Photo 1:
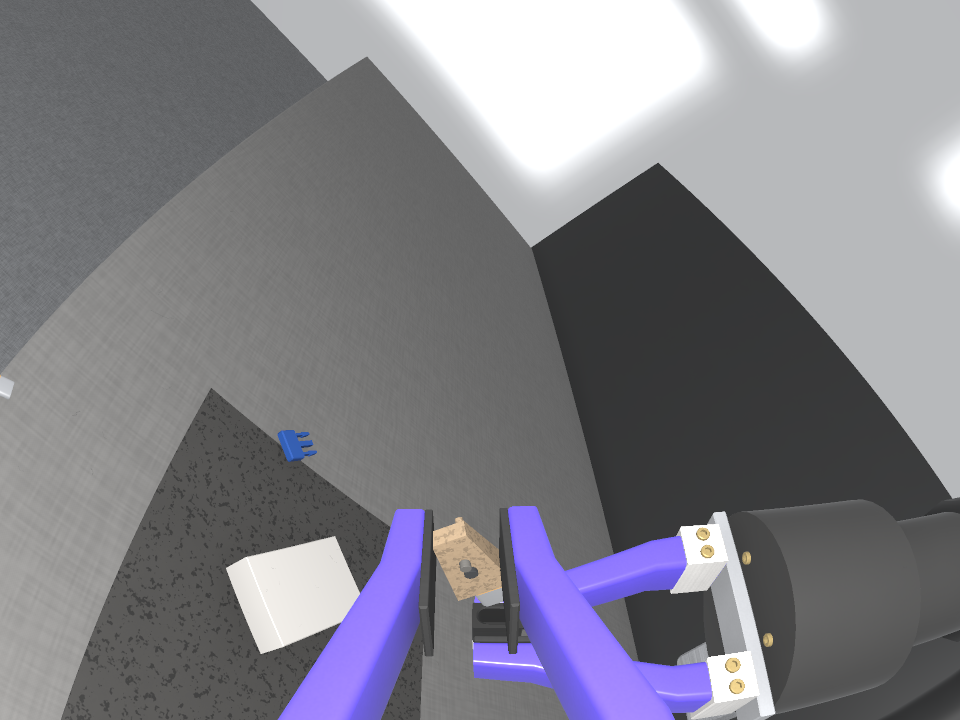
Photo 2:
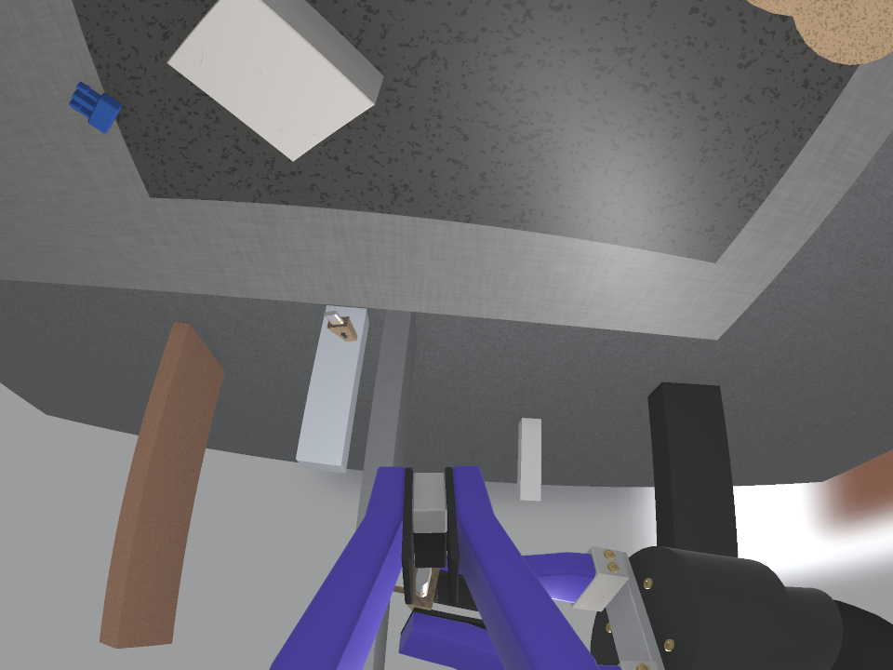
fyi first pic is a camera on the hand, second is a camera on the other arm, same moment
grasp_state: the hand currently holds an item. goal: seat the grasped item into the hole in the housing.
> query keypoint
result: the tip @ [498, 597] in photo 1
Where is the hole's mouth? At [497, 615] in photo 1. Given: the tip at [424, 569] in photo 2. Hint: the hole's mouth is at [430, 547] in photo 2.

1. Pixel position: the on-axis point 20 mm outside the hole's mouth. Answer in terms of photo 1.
[499, 590]
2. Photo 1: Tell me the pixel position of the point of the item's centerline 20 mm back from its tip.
[476, 569]
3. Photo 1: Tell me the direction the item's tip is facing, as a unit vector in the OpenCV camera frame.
[0.34, 0.74, 0.59]
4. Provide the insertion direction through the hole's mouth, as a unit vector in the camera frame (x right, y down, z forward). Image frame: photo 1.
[-0.02, 0.76, 0.65]
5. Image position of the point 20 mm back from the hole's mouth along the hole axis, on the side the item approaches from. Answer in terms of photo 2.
[431, 587]
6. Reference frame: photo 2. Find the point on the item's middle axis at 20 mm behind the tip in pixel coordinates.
[423, 587]
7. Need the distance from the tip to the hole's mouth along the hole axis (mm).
10.1 mm
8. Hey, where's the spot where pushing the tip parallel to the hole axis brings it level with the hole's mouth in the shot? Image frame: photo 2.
[423, 548]
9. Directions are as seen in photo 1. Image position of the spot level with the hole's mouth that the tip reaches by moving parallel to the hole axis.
[497, 609]
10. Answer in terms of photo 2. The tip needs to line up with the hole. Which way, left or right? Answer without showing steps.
Right
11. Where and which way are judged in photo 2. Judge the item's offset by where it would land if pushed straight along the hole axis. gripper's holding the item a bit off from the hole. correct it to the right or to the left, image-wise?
to the right
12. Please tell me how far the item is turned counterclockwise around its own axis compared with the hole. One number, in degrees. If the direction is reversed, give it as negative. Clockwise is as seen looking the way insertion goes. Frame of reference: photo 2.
+11
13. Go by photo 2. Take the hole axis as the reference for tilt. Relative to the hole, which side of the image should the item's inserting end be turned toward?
Left
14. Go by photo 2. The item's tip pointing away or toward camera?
toward
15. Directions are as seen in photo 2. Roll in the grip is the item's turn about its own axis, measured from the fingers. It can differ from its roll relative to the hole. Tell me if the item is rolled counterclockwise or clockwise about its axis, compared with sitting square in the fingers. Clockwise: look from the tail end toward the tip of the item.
Counterclockwise
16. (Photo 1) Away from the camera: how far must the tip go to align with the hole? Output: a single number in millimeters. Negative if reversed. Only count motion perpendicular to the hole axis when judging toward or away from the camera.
-2.1
